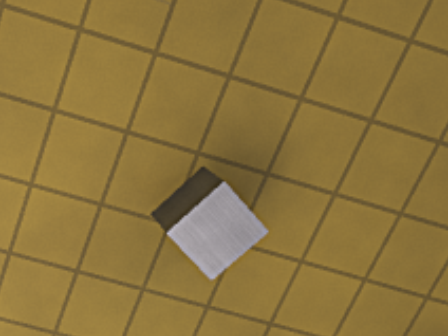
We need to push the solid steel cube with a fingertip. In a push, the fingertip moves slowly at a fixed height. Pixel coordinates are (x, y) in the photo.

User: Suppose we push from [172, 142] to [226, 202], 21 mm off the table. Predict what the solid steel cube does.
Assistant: It slides, and turns clockwise by about 45° (seen from above).
